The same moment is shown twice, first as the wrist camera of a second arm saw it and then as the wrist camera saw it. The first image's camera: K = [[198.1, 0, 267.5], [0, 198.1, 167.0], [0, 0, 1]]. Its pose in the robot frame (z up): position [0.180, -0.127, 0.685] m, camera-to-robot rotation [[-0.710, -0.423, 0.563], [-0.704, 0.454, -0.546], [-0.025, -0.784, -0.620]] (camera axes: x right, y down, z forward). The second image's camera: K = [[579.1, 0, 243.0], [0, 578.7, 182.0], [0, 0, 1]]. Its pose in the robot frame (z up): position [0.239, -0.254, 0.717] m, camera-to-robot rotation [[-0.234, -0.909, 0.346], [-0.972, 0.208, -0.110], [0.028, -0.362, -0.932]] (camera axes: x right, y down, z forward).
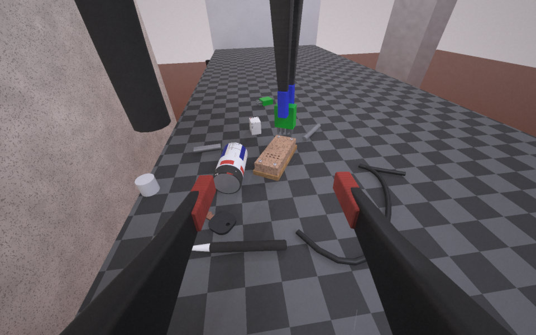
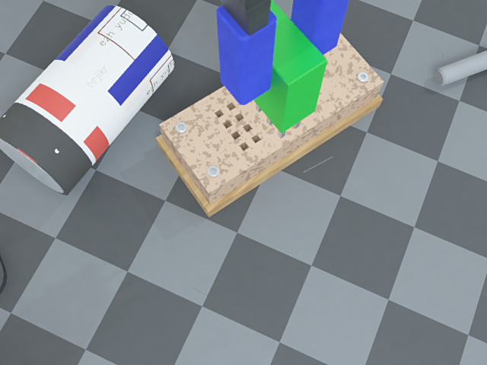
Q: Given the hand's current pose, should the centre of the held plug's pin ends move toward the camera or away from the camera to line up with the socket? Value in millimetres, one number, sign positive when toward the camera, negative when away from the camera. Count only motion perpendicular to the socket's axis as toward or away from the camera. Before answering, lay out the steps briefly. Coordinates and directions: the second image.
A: The second image: tip at (271, 110), socket at (237, 125)
The first image: tip at (285, 133), socket at (272, 155)
Let g be the gap along the axis, d the offset away from the second image's camera, and s the offset to the right in the second image
s ≈ 10.3 mm
In the second image it looks 4.6 mm out along the axis: 0.45 g + 0.89 d - 0.05 s = 4.6
In the first image it looks 25.7 mm out along the axis: 0.82 g + 0.51 d + 0.26 s = 25.7
Solving: g = 35.7 mm, d = -12.3 mm
So: -12.3
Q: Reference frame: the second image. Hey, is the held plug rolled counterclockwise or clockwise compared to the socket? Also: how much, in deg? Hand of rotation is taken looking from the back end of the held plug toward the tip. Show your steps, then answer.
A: Across its tip, its midline runs from (262, 117) to (281, 104)
Matched to the socket, that would run from (262, 116) to (281, 104)
So it's rolled about 1° counterclockwise
So: counterclockwise, 1 degree
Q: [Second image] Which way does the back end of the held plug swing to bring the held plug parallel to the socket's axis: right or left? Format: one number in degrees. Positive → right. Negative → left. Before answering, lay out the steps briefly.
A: Tip at (271, 110)
30 mm back along its center line: (278, 49)
If it were straight, that would be at (281, 49)
The difference has a component of 3.2 px left
At about 4.28 px/mm, that's 3.2 / 4.28 = 0.7 mm
Its back end leans asin(0.7 / 30) = 1° that way, so its tip points right
So: 1
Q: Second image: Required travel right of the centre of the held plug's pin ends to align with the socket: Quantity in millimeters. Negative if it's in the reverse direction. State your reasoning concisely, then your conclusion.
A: Tip at (271, 110), socket at (237, 125)
Gap along the axis ≈ 35.9 mm
Pushed straight in, it lands at (264, 161)
Its miss has a component of 29.8 px right
Scale that way ≈ 2.91 px/mm
Offset = 29.8 / 2.91 = 10.2 mm
So: -10.2
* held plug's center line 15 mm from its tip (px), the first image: (285, 121)
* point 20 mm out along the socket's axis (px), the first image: (272, 142)
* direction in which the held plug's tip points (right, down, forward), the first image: [0.05, 0.78, 0.63]
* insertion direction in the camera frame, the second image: [-0.03, 0.36, 0.93]
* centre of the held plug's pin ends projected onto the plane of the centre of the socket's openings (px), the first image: (284, 158)
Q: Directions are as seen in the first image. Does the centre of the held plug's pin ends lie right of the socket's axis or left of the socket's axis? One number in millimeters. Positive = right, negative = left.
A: 15.1
